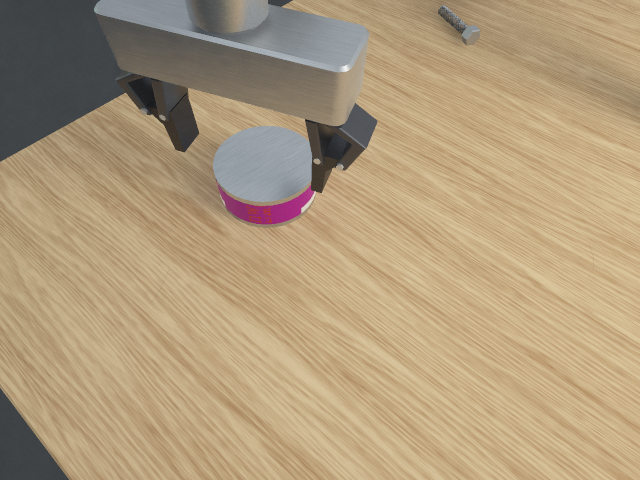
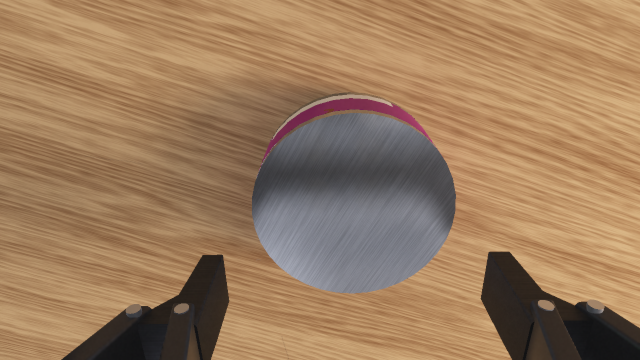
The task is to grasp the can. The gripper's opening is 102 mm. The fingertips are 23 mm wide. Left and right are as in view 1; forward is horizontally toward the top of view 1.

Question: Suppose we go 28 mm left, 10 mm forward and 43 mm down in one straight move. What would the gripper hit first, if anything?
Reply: The can
